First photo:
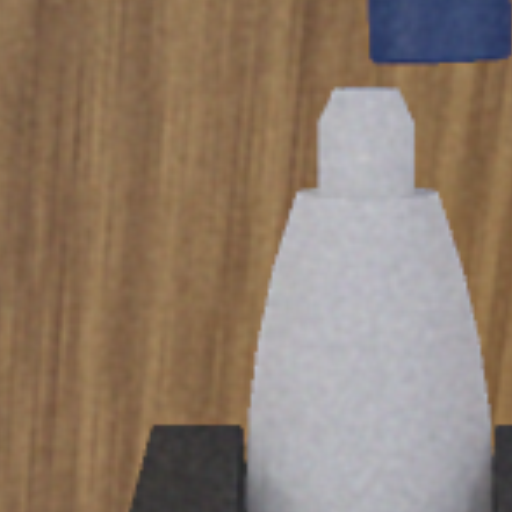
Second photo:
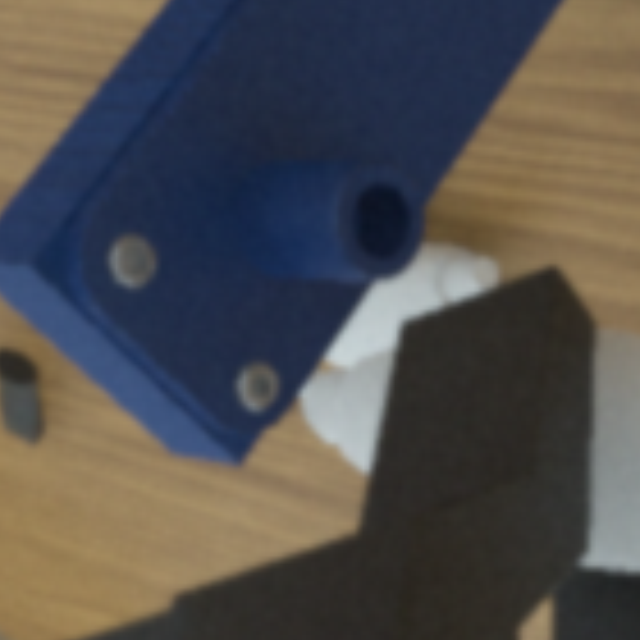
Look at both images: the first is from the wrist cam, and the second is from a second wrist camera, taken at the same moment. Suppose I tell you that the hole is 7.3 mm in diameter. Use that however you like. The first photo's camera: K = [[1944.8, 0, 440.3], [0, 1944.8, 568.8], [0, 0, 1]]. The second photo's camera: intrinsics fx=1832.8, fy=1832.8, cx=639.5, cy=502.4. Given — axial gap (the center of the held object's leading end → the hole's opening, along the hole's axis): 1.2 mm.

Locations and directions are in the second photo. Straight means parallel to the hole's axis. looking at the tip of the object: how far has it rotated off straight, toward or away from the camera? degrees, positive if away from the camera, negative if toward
-2°
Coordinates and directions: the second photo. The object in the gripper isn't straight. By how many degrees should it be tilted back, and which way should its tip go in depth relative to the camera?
2°, tip away from the camera
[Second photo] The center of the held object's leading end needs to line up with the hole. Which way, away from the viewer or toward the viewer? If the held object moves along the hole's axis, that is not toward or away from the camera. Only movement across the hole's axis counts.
away
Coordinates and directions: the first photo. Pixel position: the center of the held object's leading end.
(366, 88)
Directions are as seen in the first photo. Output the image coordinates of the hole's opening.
(441, 61)
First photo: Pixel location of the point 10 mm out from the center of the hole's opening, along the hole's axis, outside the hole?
(446, 185)
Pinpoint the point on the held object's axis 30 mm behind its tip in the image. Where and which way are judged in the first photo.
(370, 485)
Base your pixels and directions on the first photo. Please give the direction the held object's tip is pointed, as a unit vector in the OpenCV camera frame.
[0.00, -0.96, -0.28]
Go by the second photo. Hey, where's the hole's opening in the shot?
(382, 221)
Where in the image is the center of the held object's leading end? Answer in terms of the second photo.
(322, 402)
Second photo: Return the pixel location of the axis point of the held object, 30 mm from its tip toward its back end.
(559, 441)
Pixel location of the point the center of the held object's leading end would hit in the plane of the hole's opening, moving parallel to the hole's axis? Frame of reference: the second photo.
(313, 401)
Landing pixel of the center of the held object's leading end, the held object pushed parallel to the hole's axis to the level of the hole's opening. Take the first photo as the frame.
(365, 71)
